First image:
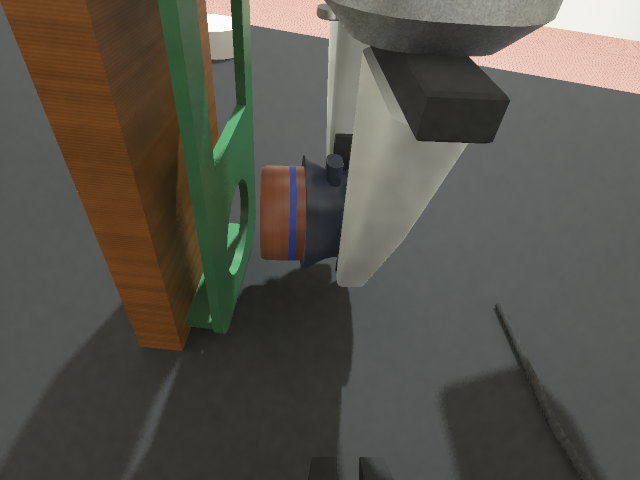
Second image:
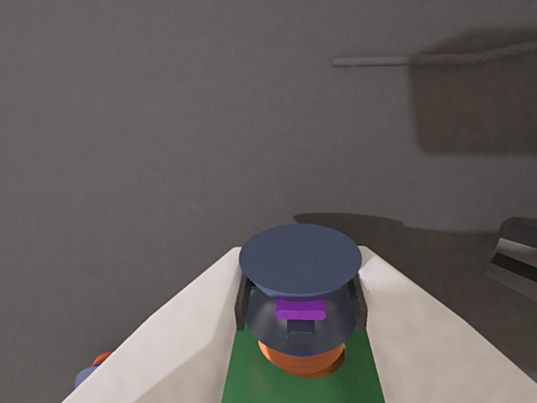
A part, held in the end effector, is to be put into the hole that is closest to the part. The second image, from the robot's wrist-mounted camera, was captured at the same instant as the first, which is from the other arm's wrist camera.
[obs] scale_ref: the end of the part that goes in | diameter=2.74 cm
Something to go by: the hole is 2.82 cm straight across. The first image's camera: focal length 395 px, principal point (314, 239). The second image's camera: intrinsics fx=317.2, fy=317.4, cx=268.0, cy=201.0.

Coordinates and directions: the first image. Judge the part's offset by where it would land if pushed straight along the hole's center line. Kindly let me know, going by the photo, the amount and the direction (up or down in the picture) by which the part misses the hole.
Up, 4.8 mm
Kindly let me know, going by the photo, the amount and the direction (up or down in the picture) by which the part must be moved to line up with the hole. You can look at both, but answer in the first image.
Down, 4.8 mm
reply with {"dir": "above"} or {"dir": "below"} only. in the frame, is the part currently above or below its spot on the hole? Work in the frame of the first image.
{"dir": "above"}
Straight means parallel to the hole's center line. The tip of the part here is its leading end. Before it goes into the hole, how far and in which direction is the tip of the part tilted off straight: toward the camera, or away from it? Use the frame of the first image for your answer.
6° toward the camera
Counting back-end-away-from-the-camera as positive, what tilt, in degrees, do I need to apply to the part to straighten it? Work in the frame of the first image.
-6 degrees
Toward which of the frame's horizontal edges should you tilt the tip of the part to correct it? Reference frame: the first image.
Toward the top edge
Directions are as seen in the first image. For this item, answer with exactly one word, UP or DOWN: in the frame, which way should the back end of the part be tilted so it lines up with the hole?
DOWN
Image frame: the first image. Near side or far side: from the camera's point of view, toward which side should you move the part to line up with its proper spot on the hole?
Far side
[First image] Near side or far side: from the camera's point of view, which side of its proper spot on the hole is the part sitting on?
Near side
